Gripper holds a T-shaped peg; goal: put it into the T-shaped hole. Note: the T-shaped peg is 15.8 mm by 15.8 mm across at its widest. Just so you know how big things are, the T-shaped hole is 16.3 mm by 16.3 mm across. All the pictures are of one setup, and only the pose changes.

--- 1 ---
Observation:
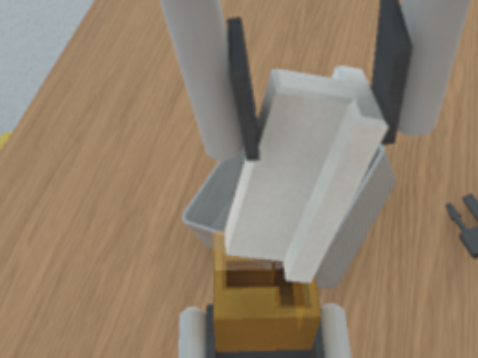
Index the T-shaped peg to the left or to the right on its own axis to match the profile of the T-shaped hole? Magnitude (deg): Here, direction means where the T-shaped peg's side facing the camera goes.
0.0°
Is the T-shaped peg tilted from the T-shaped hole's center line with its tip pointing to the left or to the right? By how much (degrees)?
11.4° left
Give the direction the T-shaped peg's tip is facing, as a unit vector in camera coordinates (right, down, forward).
[-0.20, 0.70, 0.69]

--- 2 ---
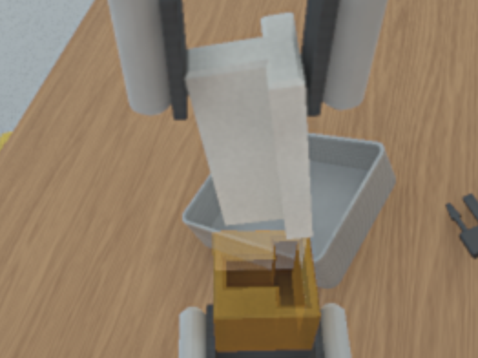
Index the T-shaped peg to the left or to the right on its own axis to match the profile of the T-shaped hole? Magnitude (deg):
0.0°
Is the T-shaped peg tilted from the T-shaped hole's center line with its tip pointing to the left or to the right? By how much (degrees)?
8.3° right
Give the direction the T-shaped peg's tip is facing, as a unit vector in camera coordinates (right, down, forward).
[0.17, 0.57, 0.80]

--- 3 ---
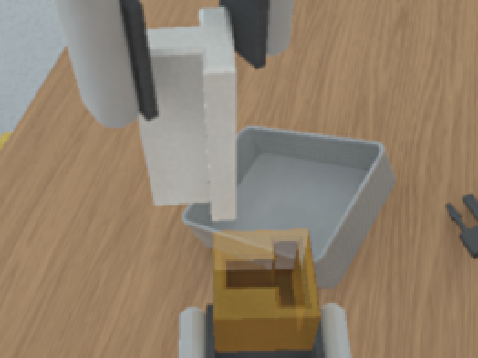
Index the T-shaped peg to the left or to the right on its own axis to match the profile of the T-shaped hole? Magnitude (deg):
2.6° left
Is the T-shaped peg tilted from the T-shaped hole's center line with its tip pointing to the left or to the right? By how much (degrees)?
0.0°
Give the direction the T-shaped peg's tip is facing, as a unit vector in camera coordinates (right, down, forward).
[0.02, 0.58, 0.81]

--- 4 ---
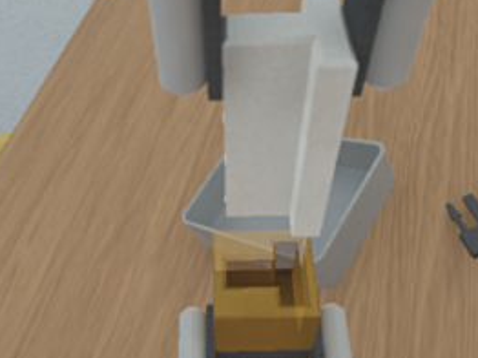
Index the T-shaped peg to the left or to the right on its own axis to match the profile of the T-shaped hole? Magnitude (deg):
0.0°
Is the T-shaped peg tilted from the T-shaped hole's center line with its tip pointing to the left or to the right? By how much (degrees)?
0.0°
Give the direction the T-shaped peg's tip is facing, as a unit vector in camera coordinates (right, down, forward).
[0.02, 0.58, 0.81]

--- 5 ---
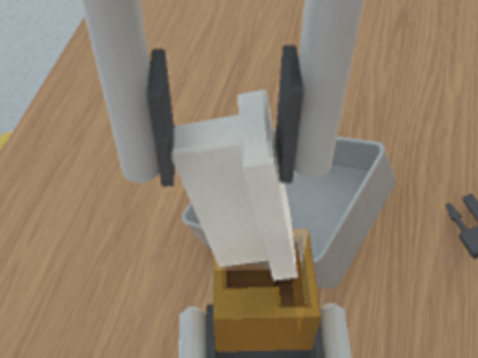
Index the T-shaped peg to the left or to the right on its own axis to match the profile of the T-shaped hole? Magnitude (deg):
0.0°
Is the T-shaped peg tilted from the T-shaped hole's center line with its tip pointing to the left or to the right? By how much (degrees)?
11.1° right
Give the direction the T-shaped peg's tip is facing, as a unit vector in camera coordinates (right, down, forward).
[0.22, 0.55, 0.80]

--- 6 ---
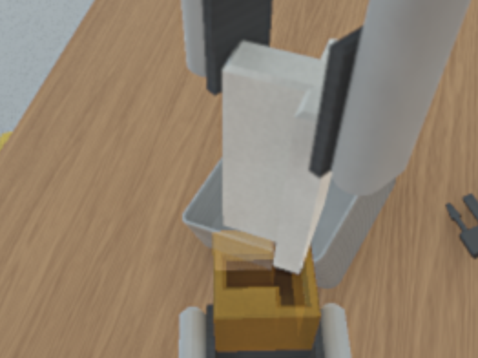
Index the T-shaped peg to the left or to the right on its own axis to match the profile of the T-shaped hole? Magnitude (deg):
22.5° right
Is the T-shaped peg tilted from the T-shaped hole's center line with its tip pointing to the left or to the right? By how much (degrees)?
1.0° left
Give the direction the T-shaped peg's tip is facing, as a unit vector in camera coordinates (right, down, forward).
[0.01, 0.56, 0.83]

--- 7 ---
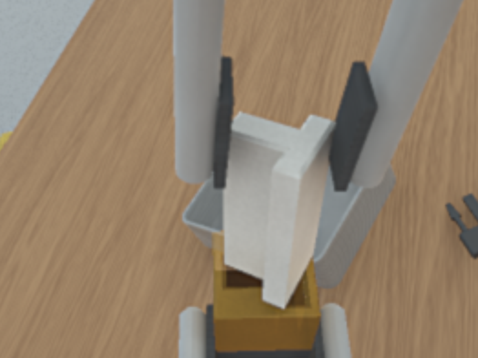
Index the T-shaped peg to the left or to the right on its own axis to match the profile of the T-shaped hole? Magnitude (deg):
28.9° right
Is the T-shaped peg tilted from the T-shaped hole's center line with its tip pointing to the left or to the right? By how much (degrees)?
0.5° right
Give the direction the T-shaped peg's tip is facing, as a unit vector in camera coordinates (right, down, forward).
[0.02, 0.67, 0.74]

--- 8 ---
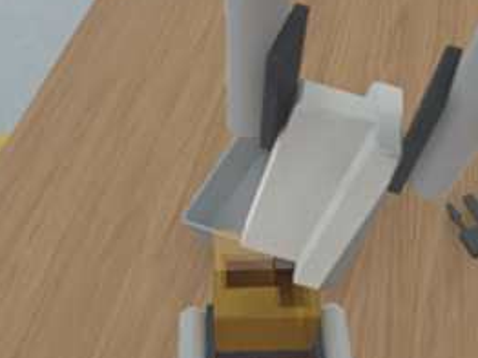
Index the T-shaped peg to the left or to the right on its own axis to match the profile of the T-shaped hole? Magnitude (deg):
12.8° right
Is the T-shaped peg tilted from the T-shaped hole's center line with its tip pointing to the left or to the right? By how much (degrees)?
11.9° left
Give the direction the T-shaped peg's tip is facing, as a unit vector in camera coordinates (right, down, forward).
[-0.19, 0.58, 0.79]
